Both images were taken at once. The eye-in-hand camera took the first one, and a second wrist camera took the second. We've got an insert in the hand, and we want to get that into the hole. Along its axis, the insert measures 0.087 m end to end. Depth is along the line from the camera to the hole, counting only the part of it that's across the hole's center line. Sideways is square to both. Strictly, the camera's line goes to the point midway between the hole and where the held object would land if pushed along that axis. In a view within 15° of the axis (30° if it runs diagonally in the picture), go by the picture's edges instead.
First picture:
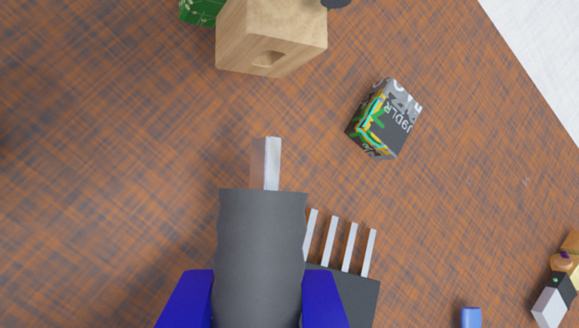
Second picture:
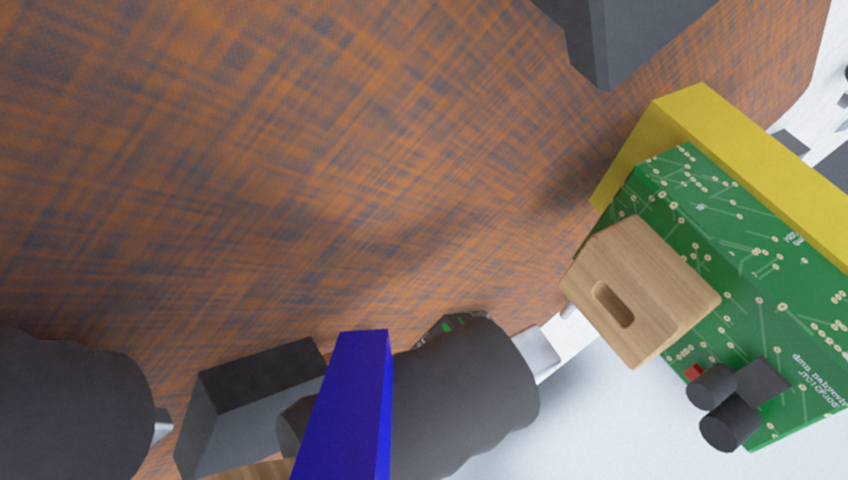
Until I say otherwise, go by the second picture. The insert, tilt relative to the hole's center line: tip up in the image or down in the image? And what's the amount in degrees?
2 degrees down
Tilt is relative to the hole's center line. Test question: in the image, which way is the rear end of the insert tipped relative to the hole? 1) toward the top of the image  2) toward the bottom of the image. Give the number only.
1
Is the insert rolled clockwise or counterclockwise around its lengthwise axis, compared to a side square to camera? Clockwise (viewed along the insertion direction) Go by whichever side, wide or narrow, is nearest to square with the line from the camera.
counterclockwise
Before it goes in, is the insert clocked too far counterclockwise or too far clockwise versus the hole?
clockwise
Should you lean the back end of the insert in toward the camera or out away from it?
away
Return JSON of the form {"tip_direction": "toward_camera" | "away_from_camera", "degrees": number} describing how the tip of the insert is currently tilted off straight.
{"tip_direction": "away_from_camera", "degrees": 3}
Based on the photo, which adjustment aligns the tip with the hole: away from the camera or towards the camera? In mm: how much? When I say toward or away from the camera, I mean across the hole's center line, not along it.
0.3 mm away
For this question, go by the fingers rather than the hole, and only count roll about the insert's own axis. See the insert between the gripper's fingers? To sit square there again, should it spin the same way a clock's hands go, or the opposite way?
It should spin the opposite way to a clock's hands, by 31°.
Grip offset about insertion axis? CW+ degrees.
+31°
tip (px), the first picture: [266, 139]
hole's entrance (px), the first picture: [267, 59]
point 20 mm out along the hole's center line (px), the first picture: [267, 144]
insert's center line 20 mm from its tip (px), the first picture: [260, 228]
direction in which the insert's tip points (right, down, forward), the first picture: [0.05, -0.99, 0.10]
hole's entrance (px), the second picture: [612, 304]
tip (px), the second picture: [544, 345]
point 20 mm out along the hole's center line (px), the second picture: [539, 349]
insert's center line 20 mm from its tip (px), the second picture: [457, 393]
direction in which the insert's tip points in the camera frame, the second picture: [0.82, -0.30, 0.50]
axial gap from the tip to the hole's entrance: 18.8 mm
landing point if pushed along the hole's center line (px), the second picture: [612, 303]
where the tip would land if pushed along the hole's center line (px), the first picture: [266, 59]
